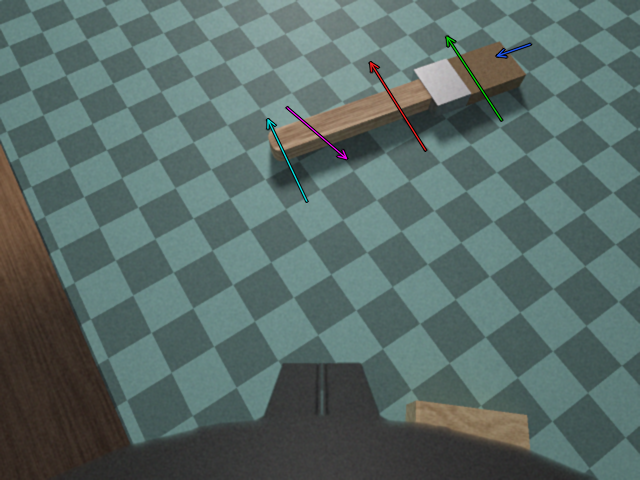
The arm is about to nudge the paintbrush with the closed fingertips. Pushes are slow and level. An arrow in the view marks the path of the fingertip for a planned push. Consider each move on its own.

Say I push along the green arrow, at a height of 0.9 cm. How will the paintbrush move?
It slides, and turns counterclockwise by about 35° (seen from above).

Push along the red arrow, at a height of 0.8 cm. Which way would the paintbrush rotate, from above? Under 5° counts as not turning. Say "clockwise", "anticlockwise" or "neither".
clockwise

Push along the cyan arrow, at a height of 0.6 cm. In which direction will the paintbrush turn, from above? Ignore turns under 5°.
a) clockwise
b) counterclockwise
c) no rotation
a
